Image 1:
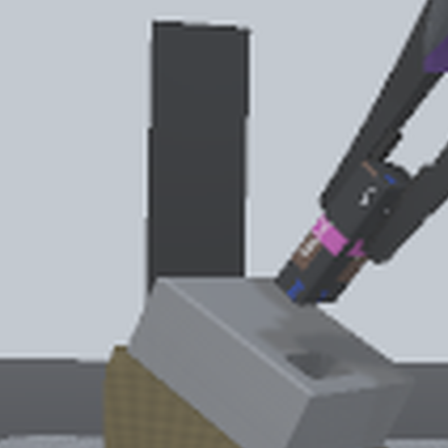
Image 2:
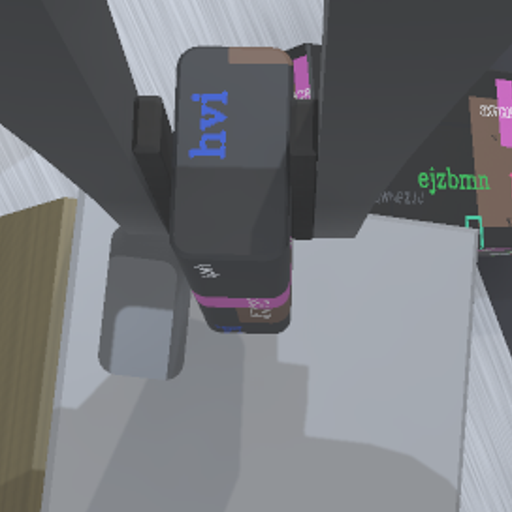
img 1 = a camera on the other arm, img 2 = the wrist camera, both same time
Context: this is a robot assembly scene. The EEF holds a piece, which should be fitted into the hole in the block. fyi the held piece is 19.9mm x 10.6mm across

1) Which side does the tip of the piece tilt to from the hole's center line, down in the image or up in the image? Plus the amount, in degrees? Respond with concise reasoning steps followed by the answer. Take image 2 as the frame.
Tip at [250, 255]
30 mm back along its center line: [237, 183]
If it were straight, that would be at [305, 196]
The difference has a component of 11.6 px up in the image
At about 9.94 px/mm, that's 11.6 / 9.94 = 1.2 mm
Its rear end leans asin(1.2 / 30) = 2° that way, so its tip points down in the image
Final answer: Down, 2 degrees
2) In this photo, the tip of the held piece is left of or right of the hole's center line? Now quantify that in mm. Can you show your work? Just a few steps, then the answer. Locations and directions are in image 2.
Tip at [250, 255], hole at [147, 301]
Gap along the axis ≈ 16.2 mm
Pushed straight in, it lands at [229, 278]
Its miss has a component of 81.7 px right
Scale that way ≈ 7.19 px/mm
Offset = 81.7 / 7.19 = 11.4 mm
Final answer: Right, 11.4 mm
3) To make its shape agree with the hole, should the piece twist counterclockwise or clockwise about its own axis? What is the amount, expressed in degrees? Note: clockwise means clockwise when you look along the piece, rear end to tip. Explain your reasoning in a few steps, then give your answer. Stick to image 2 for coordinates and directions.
Across its tip, its midline runs from [211, 254] to [289, 256]
Matched to the hole, that would run from [211, 252] to [288, 258]
So it's rolled about 4° counterclockwise
Final answer: Clockwise, 4 degrees
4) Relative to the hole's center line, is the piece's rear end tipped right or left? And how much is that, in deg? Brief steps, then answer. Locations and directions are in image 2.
Tip at [250, 255]
30 mm back along its center line: [237, 183]
If it were straight, that would be at [305, 196]
The difference has a component of 66.1 px left
At about 10.01 px/mm, that's 66.1 / 10.01 = 6.6 mm
Its rear end leans asin(6.6 / 30) = 13° that way, so its tip points right
Final answer: Left, 13 degrees
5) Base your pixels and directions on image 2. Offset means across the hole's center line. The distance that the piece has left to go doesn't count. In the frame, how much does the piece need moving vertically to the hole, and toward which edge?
3.7 mm, toward the bottom edge
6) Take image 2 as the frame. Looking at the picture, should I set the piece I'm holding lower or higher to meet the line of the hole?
lower
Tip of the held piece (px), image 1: [305, 291]
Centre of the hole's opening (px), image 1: [319, 365]
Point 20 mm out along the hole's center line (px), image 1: [351, 300]
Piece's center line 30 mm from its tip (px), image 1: [370, 204]
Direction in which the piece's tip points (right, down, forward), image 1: [-0.59, 0.73, 0.35]
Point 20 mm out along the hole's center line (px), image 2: [162, 276]
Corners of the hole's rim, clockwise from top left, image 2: [113, 221], [197, 232], [182, 382], [96, 372]
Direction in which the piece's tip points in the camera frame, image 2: [0.03, 0.15, 0.99]
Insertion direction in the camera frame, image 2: [-0.19, 0.11, 0.98]
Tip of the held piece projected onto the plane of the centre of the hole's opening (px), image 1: [280, 344]
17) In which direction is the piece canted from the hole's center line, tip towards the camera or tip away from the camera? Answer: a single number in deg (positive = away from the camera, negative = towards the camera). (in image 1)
7
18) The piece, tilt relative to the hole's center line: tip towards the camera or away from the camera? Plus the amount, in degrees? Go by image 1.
Away, 7 degrees
